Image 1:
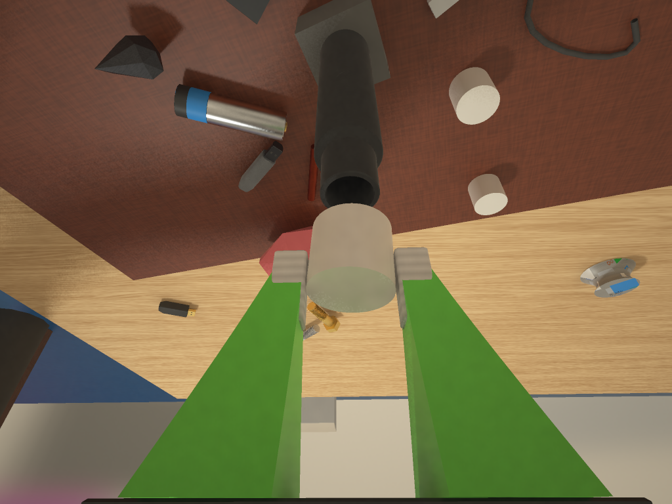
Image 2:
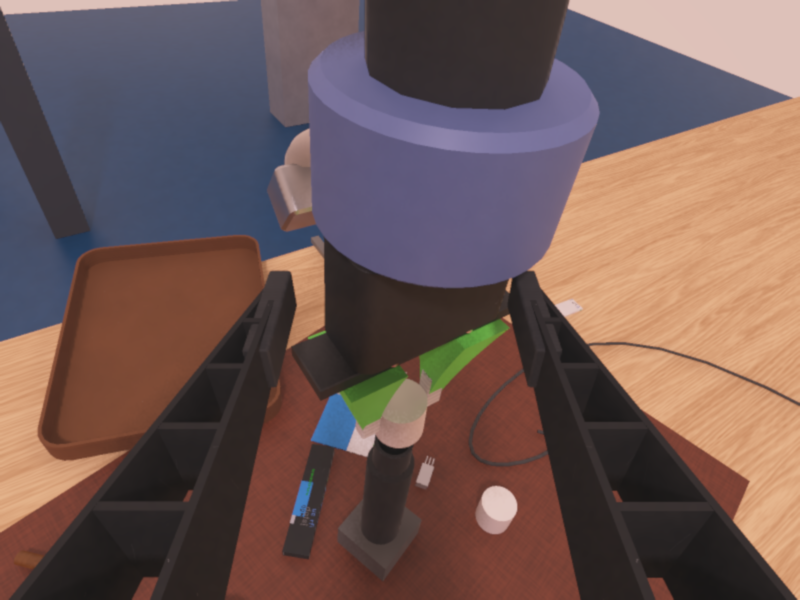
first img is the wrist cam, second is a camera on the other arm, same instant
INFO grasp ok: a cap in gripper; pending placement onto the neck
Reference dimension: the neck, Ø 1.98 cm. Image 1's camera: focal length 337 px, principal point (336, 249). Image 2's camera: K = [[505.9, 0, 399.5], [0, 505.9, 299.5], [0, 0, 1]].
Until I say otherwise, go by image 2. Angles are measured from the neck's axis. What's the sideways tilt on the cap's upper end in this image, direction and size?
Left, 2°
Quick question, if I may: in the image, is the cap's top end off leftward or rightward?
It is off 2° leftward.
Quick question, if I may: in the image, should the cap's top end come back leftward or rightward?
It should come back 2° rightward.
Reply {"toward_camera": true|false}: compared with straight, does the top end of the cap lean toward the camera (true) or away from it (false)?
{"toward_camera": true}
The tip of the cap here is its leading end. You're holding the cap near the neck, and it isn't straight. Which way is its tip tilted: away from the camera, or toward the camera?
away
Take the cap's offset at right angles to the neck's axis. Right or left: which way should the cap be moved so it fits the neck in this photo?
left
